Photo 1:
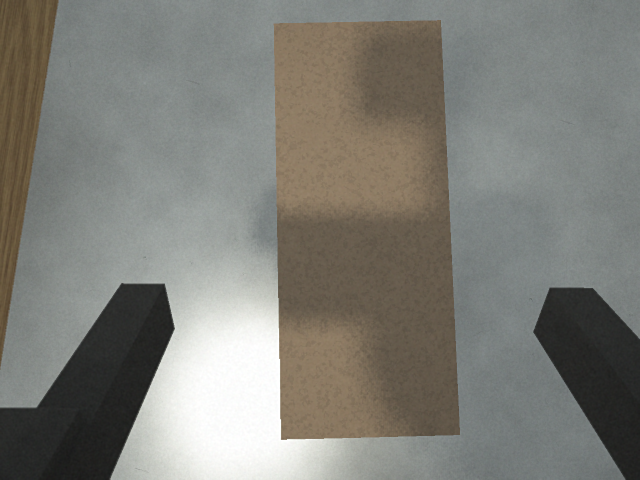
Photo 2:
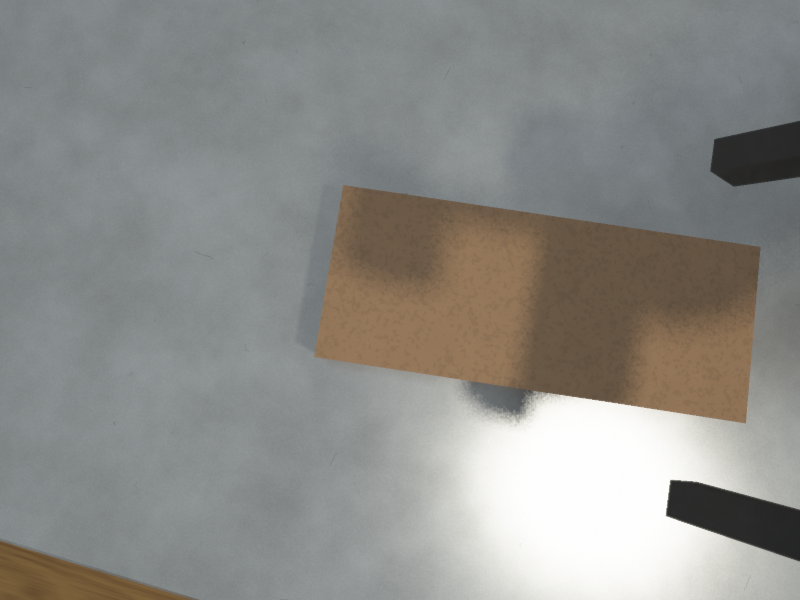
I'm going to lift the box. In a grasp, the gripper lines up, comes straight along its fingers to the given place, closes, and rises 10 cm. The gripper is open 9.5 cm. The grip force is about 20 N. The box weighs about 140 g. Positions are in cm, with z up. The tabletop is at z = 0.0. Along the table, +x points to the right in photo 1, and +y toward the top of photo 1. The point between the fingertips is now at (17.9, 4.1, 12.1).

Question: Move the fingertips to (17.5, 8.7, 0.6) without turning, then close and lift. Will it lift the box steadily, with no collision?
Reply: No.
